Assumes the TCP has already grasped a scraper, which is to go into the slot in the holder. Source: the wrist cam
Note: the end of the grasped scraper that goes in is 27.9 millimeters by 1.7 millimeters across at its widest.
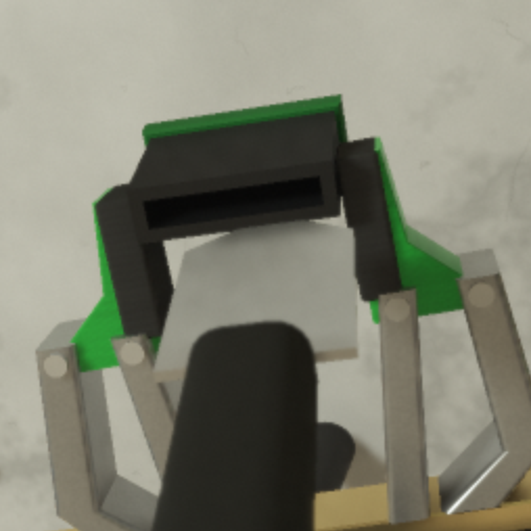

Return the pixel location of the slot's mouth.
(232, 203)

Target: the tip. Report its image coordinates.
(271, 226)

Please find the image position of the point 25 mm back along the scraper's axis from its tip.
(263, 289)

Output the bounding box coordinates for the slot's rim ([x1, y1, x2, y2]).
[142, 175, 324, 229]

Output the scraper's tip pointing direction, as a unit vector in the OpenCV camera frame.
[0.09, -0.41, 0.91]

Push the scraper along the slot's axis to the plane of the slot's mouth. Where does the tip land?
(274, 203)

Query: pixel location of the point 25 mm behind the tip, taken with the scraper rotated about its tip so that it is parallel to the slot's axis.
(261, 286)

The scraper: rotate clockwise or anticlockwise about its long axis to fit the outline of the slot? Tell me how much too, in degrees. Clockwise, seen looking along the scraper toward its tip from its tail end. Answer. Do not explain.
0 degrees

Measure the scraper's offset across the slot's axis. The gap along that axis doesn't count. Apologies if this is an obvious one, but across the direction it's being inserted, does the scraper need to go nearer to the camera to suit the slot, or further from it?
further

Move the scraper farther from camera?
Yes

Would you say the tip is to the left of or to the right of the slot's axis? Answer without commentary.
Right

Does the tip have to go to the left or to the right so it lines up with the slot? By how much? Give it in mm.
7 mm left

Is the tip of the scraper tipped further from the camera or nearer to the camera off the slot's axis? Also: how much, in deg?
1 degree nearer
